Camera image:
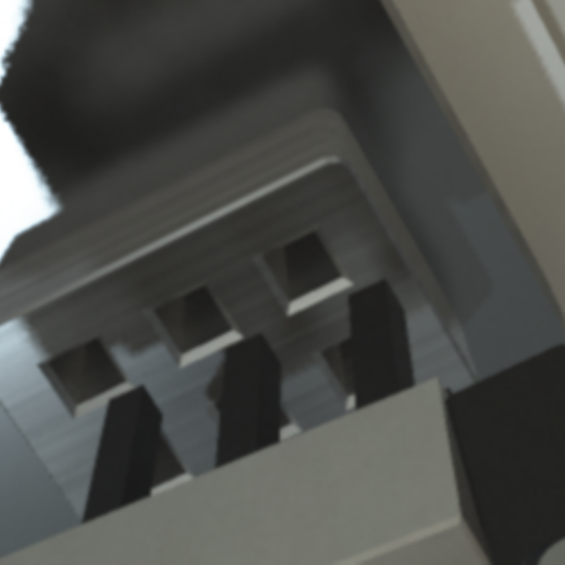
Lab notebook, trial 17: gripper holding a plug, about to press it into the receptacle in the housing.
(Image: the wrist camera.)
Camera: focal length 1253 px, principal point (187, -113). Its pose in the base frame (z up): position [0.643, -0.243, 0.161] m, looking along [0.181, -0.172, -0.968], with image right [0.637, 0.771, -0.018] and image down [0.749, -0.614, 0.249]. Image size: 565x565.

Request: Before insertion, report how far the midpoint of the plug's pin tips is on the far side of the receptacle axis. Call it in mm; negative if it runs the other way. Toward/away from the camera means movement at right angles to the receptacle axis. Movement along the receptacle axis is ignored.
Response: -4
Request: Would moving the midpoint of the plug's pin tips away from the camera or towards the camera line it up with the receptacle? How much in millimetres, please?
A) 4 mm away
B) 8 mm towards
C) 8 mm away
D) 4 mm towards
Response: A
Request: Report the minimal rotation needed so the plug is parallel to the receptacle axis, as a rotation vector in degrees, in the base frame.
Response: [-4, 2, 0]
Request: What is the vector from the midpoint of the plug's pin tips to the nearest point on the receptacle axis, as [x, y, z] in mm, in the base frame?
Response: [-0.5, -6.7, 0.0]
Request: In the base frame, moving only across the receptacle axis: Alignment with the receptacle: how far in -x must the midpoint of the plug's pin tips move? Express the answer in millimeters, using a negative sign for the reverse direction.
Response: 0
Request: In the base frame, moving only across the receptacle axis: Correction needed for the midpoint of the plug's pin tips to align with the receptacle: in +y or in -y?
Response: -y
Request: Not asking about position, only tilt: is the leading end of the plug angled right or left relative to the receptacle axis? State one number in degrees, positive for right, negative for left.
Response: +3.9
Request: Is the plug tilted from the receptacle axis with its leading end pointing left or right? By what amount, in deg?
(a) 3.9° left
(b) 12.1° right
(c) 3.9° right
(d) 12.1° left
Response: c
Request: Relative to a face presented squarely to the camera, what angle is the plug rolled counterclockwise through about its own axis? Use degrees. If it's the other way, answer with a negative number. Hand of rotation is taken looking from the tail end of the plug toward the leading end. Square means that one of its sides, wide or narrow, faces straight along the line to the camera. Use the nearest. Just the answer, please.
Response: +29.0
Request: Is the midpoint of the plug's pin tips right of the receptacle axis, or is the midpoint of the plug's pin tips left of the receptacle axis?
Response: Right
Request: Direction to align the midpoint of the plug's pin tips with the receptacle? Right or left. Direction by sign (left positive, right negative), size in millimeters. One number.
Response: +6
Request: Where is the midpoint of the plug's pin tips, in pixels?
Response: (286, 409)
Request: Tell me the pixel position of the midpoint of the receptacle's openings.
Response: (223, 372)
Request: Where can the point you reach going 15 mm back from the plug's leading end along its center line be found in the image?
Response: (284, 538)
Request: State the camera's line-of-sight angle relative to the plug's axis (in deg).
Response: 38.0°
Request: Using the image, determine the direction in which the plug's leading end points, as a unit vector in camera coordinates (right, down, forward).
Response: [0.08, -0.27, 0.96]
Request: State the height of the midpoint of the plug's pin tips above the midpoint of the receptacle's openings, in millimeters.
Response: 11 mm
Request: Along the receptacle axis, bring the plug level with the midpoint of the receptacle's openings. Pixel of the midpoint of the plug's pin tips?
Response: (279, 337)
